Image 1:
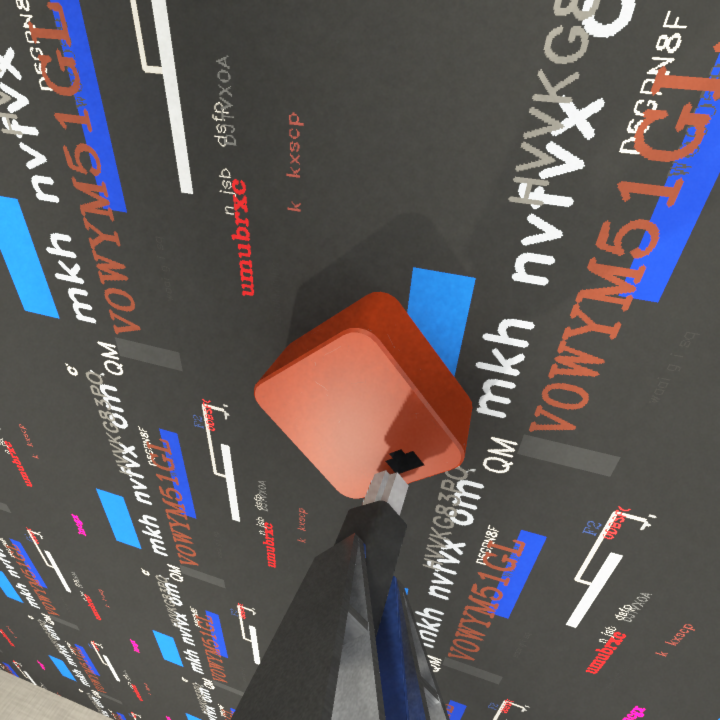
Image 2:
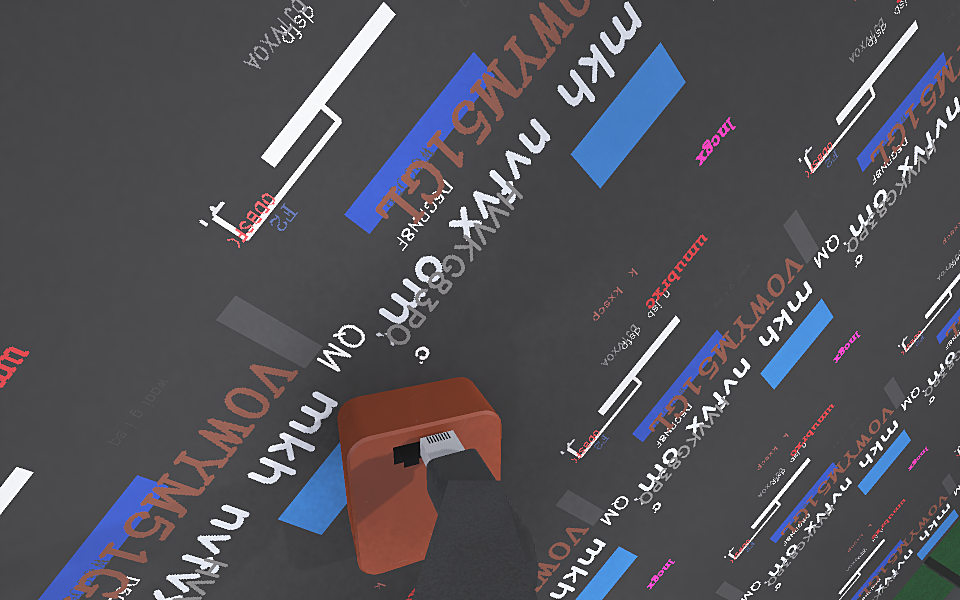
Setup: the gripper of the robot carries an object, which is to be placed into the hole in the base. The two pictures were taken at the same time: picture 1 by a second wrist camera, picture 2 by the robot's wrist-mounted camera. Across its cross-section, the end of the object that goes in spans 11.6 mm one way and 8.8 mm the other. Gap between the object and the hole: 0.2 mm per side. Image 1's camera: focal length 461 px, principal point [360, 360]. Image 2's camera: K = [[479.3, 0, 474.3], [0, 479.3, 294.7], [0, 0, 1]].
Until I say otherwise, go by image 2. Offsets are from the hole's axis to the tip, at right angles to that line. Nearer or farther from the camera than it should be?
nearer
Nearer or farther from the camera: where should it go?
farther
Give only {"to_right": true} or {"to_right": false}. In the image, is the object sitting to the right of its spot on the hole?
{"to_right": true}
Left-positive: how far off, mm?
-9 mm
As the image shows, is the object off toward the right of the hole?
Yes
